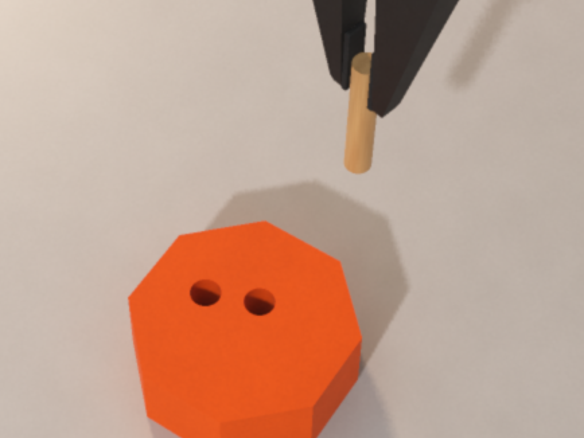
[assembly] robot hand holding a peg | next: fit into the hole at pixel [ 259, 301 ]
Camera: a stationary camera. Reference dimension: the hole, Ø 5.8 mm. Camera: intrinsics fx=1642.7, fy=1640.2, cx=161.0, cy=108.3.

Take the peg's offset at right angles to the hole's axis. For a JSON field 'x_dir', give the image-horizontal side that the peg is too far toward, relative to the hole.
right
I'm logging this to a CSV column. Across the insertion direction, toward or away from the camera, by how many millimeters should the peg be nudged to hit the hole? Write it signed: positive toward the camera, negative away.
18.0
